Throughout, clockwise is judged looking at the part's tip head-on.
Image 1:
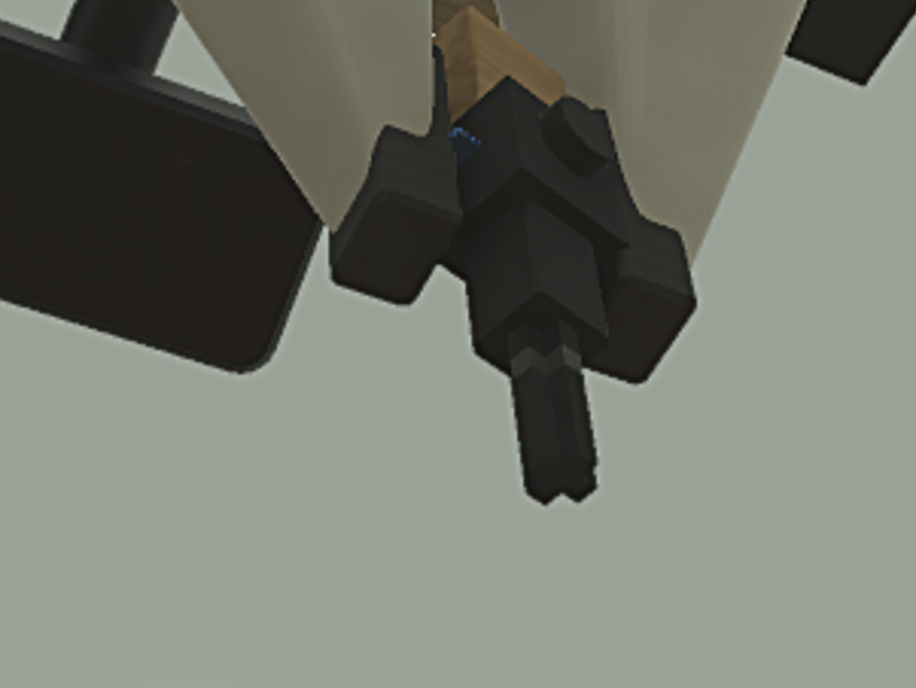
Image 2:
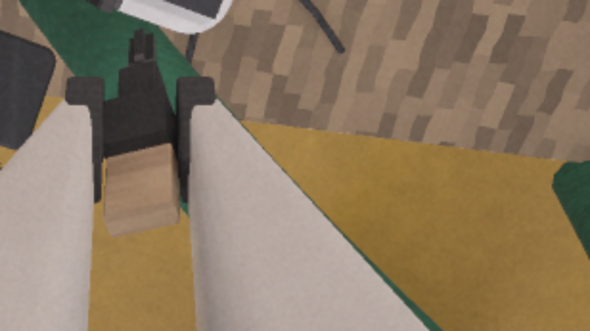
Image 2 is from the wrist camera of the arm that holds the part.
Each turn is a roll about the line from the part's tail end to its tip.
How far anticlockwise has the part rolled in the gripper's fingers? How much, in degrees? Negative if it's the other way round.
-17
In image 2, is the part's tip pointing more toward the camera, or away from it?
Away
